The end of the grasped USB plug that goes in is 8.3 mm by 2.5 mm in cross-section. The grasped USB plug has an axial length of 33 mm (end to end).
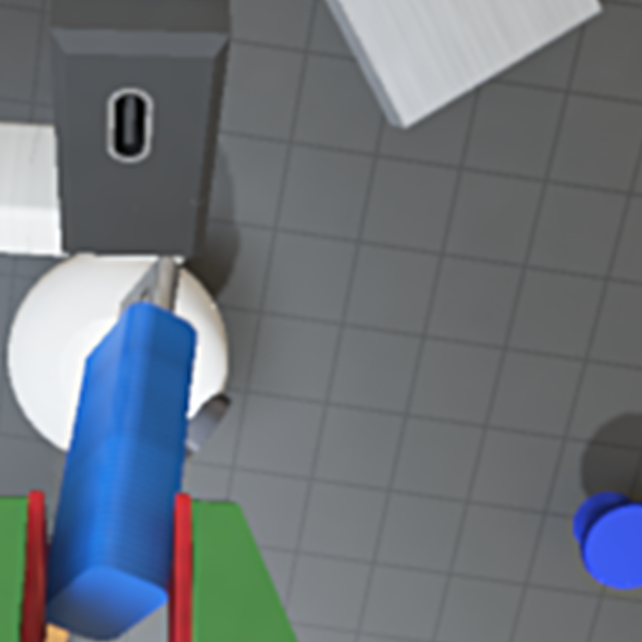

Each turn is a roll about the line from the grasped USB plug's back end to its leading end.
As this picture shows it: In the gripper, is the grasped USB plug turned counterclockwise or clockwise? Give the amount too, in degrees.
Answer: Clockwise, 28 degrees

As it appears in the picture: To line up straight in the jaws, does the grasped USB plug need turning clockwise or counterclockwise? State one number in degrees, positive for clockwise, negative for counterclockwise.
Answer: -28
